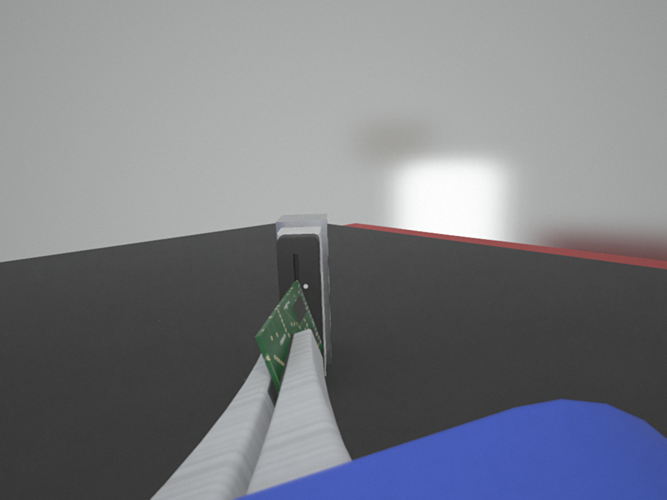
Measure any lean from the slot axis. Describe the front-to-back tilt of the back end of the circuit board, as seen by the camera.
Leaning toward the camera
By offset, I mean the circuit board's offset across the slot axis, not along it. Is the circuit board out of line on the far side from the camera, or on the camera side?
On the far side from the camera, 4.8 mm.
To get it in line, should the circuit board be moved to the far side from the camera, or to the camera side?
To the camera side, 4.8 mm.
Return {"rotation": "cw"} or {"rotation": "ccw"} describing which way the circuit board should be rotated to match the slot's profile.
{"rotation": "cw"}
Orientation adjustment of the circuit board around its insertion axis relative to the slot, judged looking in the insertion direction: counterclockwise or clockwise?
clockwise
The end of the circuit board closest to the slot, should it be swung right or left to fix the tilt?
It should be swung left.
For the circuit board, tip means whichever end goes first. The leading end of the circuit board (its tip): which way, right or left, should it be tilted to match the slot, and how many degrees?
Left, 5°
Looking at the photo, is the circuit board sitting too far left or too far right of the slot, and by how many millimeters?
Too far right, 7.5 mm
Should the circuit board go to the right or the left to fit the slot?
It should go to the left.
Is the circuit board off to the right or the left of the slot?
It's off to the right.
